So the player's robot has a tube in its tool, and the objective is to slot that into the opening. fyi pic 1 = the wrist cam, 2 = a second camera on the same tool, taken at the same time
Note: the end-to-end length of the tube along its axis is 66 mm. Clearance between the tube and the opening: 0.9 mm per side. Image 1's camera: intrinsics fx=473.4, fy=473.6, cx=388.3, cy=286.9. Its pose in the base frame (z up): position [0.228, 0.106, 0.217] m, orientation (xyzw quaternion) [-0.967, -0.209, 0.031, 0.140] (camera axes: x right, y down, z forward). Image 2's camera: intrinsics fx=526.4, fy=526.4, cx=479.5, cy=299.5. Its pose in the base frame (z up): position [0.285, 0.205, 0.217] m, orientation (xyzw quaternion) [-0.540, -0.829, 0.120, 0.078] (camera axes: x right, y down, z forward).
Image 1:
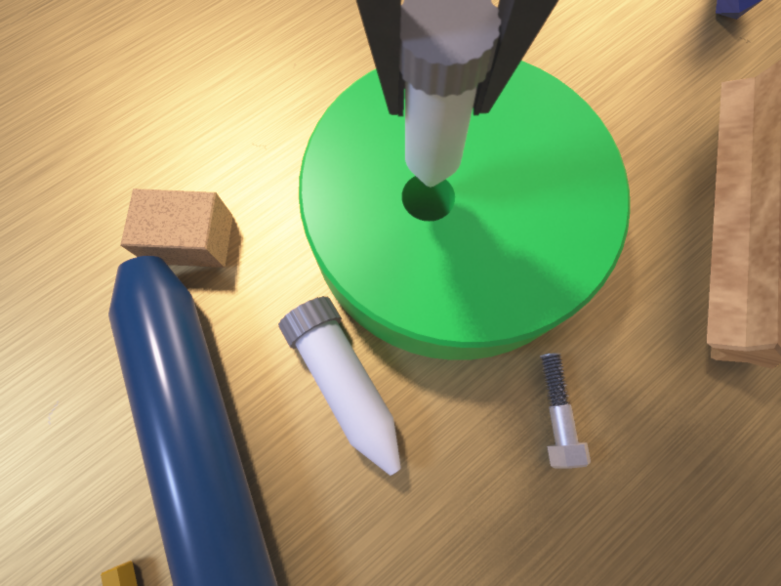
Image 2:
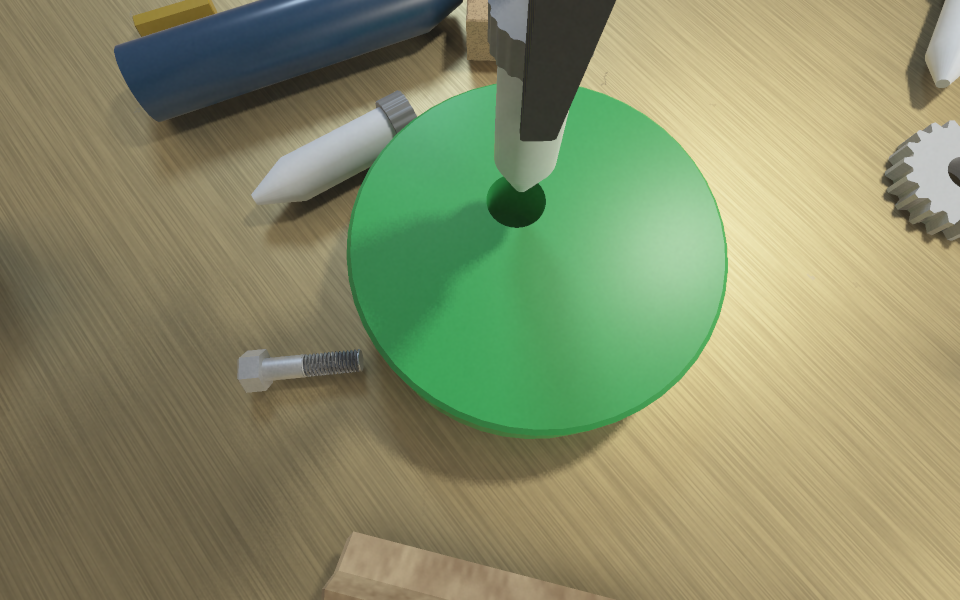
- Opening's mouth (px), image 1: [428, 196]
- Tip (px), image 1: [430, 181]
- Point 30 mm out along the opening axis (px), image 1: [436, 149]
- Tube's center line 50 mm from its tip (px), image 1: [441, 76]
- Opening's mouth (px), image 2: [516, 200]
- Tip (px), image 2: [521, 185]
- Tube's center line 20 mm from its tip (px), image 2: [526, 146]
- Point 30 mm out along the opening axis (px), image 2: [523, 148]
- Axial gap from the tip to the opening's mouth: 9.6 mm
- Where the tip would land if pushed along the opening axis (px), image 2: [519, 200]
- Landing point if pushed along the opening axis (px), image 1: [428, 194]

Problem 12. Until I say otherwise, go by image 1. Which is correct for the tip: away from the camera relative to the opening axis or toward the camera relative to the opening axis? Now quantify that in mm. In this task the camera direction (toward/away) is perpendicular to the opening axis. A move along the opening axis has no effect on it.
Away, 0.9 mm

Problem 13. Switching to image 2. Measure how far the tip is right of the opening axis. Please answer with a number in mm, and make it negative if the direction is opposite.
+0.9

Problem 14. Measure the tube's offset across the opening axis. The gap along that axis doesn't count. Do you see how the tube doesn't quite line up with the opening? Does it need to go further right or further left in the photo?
It needs to go further left.
